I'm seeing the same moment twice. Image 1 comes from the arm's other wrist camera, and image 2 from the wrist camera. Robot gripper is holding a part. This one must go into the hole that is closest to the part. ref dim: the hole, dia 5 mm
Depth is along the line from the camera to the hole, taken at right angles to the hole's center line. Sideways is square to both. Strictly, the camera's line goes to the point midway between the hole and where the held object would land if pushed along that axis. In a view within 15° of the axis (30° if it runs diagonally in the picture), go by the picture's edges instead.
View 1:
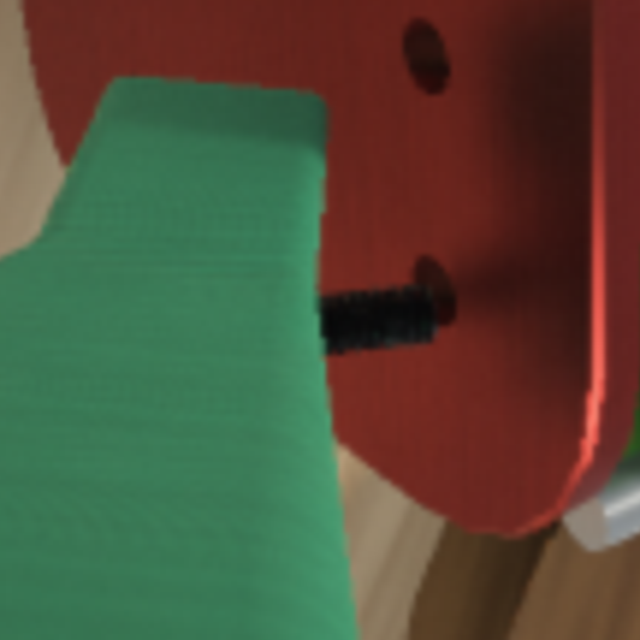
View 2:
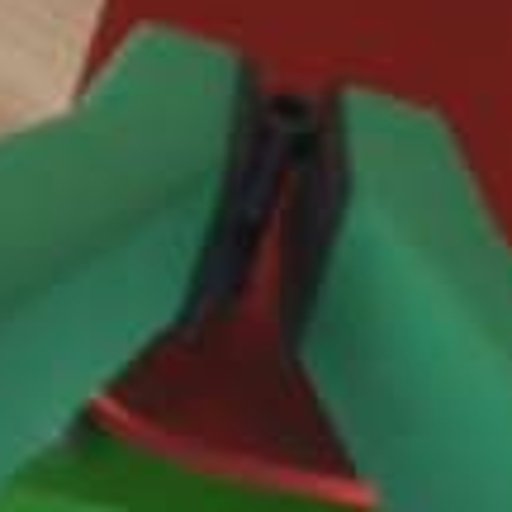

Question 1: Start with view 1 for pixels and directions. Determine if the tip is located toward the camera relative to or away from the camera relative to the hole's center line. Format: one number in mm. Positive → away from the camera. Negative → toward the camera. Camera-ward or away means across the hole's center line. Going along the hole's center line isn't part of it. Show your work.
View 1: tip at (426, 313), hole at (434, 291)
View 2: tip at (221, 287), hole at (226, 283)
Let g be the gap along the axis, d the offset away from view 1's camera, and s the offset downward in view 1
s ≈ 1.2 mm
In view 1 it looks 0.9 mm out along the axis: 0.87 g + 0.49 d = 0.9
In view 2 it looks -0.3 mm across the axis (right is positive): -0.52 d - 0.86 s = -0.3
Solving: g = 1.8 mm, d = -1.4 mm
Answer: -1.4
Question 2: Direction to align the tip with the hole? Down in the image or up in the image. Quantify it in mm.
Up, 1.2 mm
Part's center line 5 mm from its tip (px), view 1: (353, 321)
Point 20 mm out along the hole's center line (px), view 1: (158, 386)
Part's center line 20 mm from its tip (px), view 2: (283, 121)
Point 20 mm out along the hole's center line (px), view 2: (249, 144)
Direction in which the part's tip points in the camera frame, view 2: [-0.27, 0.79, 0.55]
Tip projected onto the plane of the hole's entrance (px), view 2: (219, 298)
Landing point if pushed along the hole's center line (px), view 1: (449, 305)
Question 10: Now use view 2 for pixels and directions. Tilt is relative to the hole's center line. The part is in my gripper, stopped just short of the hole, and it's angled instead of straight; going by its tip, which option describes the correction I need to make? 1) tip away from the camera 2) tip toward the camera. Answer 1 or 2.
1
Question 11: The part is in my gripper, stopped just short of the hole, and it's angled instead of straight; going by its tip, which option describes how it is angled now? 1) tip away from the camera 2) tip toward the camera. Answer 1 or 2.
2
